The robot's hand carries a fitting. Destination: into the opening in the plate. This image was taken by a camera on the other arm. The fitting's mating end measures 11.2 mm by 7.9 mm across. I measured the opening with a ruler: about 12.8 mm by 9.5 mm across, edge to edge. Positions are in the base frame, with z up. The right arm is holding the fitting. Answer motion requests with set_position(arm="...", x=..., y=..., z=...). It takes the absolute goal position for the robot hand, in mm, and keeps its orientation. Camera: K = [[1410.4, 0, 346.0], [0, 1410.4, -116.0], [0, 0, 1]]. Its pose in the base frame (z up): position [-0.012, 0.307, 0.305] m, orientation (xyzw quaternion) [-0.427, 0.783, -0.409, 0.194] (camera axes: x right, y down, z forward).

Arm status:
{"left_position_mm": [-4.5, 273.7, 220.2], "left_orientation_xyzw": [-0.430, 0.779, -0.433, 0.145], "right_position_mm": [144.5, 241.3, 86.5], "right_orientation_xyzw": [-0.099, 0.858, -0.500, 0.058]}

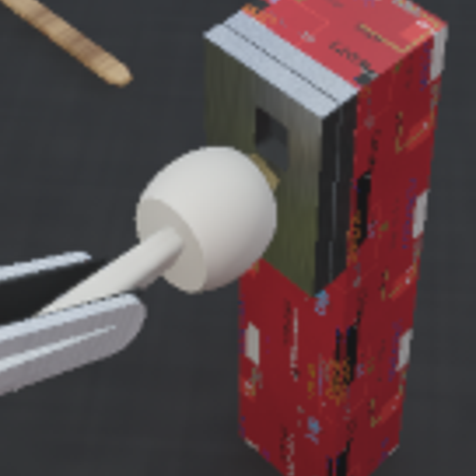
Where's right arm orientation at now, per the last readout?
[-0.099, 0.858, -0.500, 0.058]
